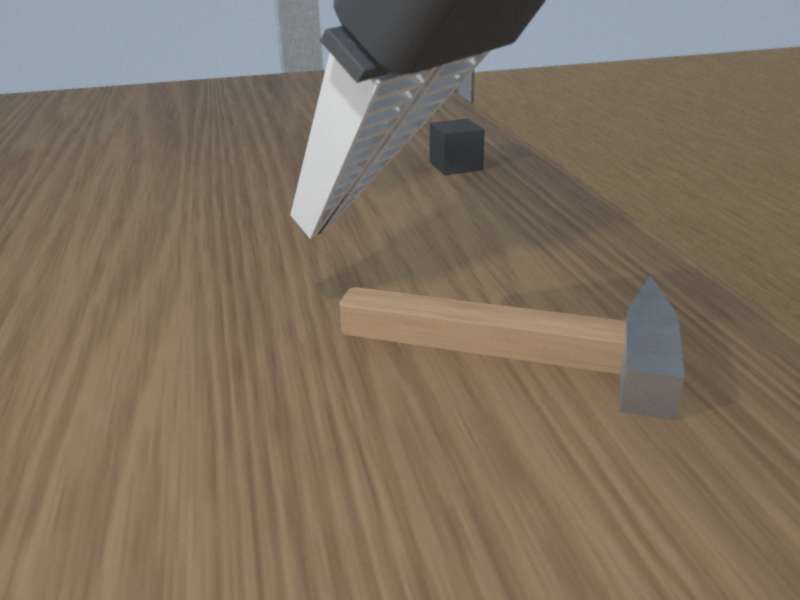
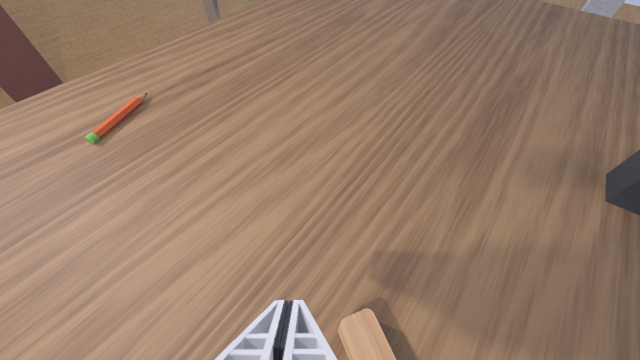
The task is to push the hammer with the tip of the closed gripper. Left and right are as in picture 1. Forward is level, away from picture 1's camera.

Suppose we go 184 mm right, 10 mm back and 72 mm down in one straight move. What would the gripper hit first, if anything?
The hammer
